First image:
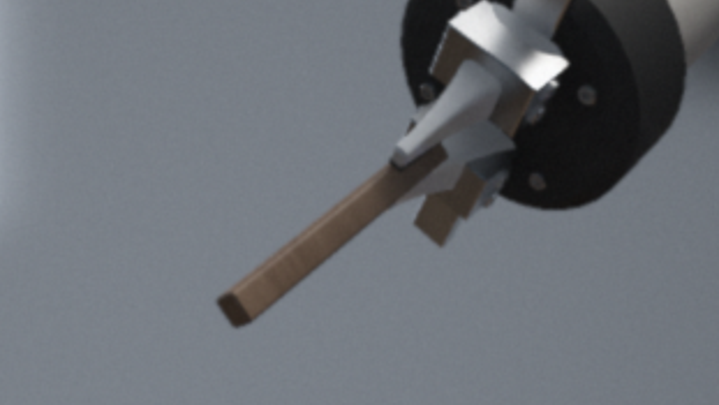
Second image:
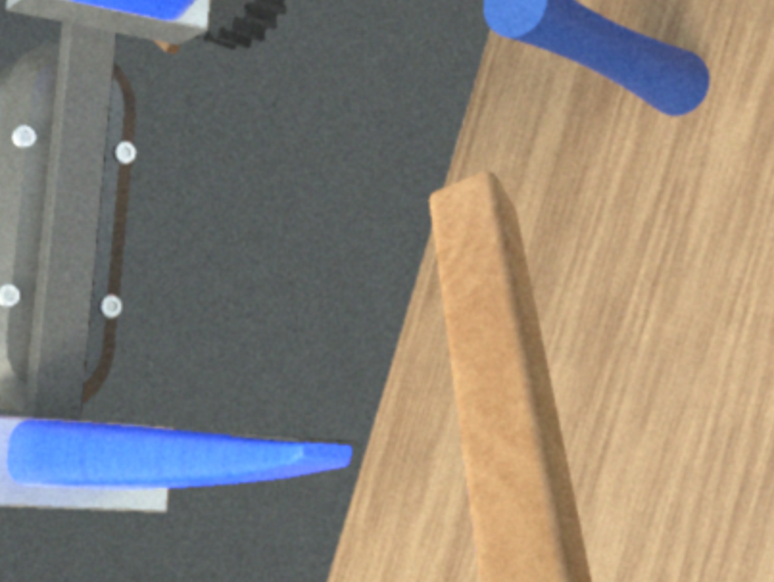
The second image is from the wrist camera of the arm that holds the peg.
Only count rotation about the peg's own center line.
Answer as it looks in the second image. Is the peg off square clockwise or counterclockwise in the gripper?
Counterclockwise
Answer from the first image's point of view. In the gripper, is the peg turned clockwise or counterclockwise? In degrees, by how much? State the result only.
Clockwise, 27.3 deg
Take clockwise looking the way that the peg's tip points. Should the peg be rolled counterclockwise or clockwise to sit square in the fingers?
Clockwise
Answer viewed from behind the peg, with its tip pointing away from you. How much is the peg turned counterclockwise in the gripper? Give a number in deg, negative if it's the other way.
27.3
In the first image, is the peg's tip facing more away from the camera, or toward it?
Toward
